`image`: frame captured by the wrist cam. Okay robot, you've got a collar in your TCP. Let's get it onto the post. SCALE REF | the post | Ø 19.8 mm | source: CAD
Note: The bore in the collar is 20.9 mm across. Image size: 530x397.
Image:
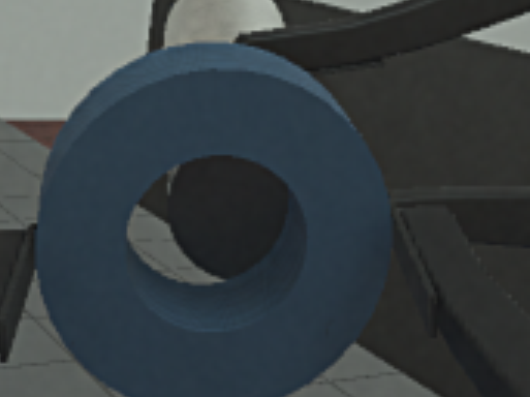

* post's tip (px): (244, 207)
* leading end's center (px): (205, 202)
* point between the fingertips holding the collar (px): (214, 231)
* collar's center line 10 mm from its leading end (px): (214, 235)
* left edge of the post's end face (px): (167, 213)
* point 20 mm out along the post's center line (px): (252, 274)
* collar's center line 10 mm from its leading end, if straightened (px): (206, 234)
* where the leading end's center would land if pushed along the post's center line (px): (205, 192)

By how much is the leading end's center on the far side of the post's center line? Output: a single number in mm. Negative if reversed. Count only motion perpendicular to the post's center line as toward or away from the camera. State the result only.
-2.3

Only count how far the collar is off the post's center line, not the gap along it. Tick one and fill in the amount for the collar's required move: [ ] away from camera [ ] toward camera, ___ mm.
Away from camera, 2.3 mm

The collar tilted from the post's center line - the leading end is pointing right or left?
left

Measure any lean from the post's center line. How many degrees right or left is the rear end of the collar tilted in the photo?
5° right.
